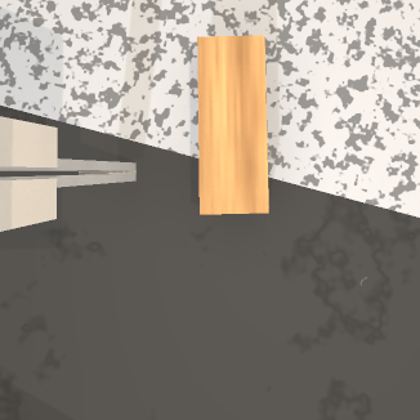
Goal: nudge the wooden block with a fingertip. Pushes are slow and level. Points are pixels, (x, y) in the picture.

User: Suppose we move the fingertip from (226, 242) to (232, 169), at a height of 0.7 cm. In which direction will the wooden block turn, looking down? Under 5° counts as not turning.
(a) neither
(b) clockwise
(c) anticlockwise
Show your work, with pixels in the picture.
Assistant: In the picture, it goes mostly up.
The center of mass is at (235, 127).
The push's line passes through the center of mass.
Pushing up, through the center of mass, slides it with almost no turn.
Answer: a
